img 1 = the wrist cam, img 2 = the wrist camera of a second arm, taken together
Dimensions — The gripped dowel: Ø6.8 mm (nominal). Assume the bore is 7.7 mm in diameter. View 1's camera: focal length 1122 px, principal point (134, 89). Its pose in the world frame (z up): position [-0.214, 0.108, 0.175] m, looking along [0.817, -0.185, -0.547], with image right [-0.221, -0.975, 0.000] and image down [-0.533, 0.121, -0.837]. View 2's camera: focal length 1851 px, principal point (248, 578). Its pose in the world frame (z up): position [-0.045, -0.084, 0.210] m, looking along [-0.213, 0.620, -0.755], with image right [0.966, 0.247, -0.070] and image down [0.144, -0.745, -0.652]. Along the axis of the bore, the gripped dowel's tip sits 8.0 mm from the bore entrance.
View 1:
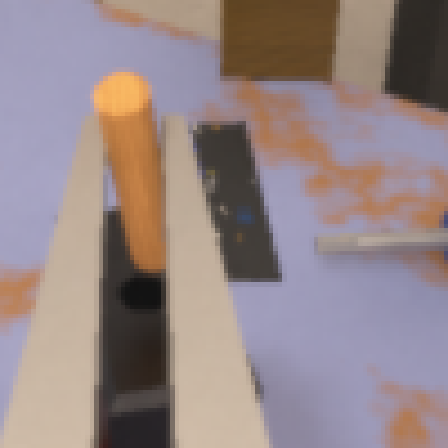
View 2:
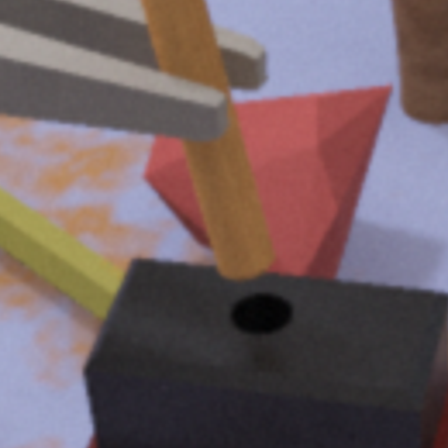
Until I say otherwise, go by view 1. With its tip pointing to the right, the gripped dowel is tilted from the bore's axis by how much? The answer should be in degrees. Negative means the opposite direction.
7.1
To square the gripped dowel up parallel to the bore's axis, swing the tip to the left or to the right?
Left
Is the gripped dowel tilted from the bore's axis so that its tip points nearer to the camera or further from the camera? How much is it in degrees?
Further, 16.0°
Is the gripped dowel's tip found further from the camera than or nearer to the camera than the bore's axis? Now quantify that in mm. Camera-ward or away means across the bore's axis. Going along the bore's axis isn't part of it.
0 mm
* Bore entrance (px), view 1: (144, 293)
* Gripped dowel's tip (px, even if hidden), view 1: (155, 253)
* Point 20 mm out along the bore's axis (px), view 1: (145, 185)
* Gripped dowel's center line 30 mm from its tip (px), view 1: (127, 120)
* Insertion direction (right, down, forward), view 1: [0.00, 0.84, 0.55]
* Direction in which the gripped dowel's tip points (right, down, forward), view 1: [0.13, 0.65, 0.75]
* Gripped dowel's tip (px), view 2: (248, 269)
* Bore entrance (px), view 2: (261, 313)
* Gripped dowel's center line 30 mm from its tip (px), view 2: (180, 24)
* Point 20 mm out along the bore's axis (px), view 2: (250, 179)
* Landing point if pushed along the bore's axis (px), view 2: (253, 320)
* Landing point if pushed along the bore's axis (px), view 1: (155, 295)
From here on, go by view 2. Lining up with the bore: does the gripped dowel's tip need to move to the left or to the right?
Right
